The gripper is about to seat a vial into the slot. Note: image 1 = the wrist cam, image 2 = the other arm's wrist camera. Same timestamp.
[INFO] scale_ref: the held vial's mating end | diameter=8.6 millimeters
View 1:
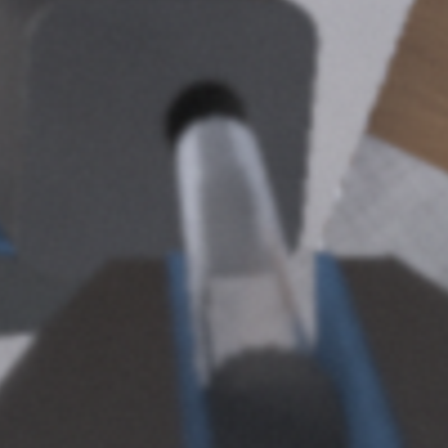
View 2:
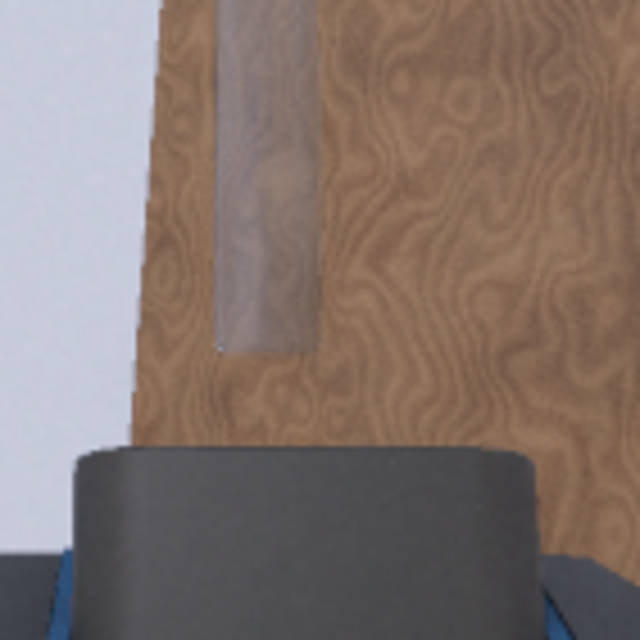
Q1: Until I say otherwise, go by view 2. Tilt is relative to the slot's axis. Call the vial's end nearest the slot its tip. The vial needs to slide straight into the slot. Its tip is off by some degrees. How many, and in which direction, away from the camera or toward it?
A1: 15 degrees, away from the camera.
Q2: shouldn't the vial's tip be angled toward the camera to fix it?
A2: yes
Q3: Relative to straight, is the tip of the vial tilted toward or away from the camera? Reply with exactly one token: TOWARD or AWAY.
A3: AWAY
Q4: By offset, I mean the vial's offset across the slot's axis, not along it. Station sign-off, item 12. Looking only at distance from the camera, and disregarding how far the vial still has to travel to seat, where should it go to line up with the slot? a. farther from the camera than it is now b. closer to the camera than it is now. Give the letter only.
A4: a
